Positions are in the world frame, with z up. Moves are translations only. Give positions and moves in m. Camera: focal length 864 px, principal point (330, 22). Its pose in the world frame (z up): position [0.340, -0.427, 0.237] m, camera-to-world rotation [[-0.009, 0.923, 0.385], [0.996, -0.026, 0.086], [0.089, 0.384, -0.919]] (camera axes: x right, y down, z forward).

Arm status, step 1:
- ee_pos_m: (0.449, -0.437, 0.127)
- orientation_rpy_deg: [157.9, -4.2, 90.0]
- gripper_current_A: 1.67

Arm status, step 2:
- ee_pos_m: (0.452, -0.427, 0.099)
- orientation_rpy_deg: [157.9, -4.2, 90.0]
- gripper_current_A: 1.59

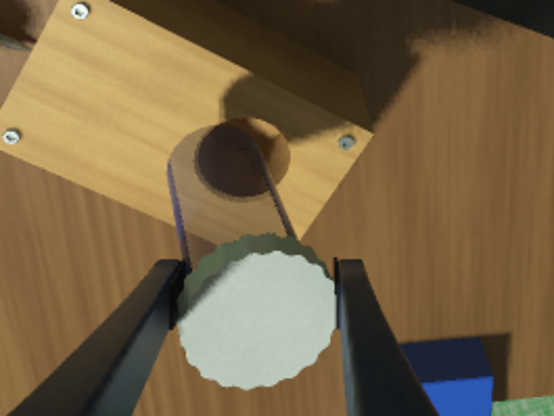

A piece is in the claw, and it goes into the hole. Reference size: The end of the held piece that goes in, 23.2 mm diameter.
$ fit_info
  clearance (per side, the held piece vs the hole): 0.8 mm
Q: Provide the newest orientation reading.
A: [157.9, -4.2, 90.0]

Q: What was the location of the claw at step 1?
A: (0.449, -0.437, 0.127)

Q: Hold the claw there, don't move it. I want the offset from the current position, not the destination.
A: (0.000, 0.000, 0.000)
